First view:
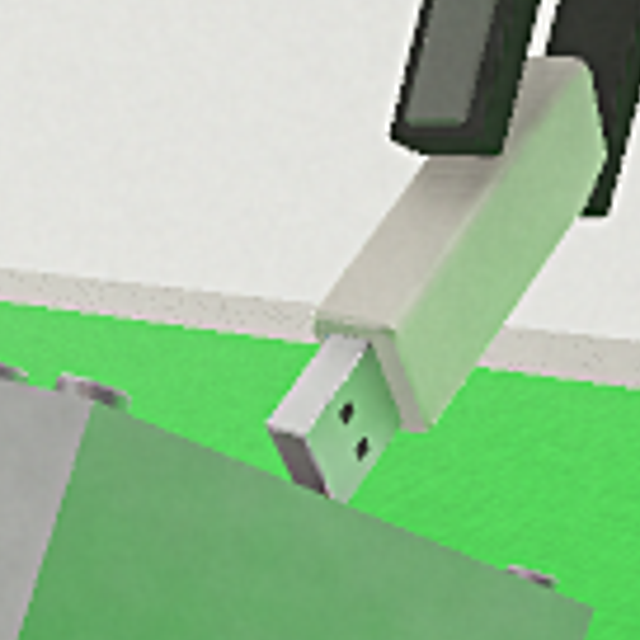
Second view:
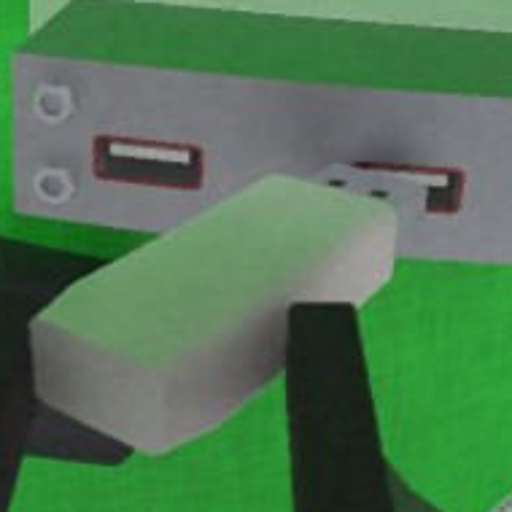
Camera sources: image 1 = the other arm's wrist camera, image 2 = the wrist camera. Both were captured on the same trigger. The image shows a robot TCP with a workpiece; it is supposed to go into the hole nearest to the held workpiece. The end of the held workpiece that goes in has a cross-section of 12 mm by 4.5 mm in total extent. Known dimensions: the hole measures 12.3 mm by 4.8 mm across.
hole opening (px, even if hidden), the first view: (267, 489)
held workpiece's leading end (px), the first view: (302, 471)
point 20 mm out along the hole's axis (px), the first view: (335, 282)
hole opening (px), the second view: (406, 187)
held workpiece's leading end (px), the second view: (379, 190)
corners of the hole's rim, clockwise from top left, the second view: (356, 165), (460, 173), (455, 209), (352, 202)
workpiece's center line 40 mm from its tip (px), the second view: (166, 339)
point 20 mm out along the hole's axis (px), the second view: (410, 271)
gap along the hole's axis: 2.8 mm
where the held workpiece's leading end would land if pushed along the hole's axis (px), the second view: (379, 180)
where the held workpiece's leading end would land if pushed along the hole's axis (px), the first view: (293, 499)
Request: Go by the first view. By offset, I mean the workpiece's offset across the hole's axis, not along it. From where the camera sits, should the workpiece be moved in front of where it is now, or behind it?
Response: in front
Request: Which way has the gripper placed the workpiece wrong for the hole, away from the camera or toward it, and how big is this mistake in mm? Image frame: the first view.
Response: Away from the camera, 2.3 mm.
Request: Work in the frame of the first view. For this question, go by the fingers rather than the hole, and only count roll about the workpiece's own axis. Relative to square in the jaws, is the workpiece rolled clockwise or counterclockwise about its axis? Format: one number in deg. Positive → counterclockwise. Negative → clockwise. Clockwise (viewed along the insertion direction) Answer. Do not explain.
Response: -1
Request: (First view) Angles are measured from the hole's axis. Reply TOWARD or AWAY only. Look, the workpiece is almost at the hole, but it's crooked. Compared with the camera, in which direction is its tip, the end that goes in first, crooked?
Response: TOWARD
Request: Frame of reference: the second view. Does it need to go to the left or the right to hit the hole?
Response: right
